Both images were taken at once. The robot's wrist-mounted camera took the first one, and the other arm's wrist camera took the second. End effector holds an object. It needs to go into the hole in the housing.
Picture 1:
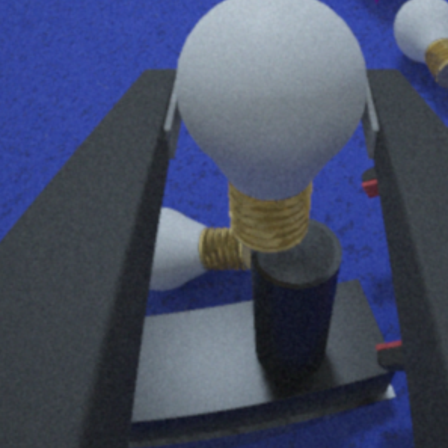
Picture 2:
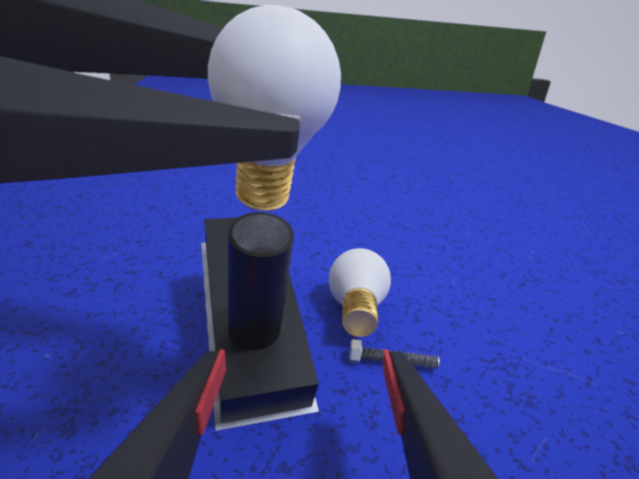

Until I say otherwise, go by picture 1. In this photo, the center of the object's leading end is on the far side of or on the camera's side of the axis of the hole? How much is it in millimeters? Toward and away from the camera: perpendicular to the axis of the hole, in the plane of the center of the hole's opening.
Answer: camera's side, 1.1 mm

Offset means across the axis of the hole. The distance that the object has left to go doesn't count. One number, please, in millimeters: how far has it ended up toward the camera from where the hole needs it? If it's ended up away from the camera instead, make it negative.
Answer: +1.1 mm

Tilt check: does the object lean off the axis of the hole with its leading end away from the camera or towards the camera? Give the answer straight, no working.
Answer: towards

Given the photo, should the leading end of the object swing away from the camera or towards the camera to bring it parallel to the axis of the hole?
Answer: away

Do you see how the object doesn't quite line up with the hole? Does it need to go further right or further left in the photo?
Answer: It needs to go further right.
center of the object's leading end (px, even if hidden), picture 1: [269, 225]
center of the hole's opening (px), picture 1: [296, 250]
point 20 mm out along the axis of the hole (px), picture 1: [299, 193]
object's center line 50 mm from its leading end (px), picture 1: [272, 18]
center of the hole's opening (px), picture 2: [261, 233]
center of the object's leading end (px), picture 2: [262, 194]
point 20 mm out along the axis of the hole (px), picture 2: [265, 182]
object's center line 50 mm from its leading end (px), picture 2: [281, 25]
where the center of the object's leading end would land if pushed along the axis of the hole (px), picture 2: [260, 220]
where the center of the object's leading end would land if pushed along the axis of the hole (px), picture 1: [269, 254]
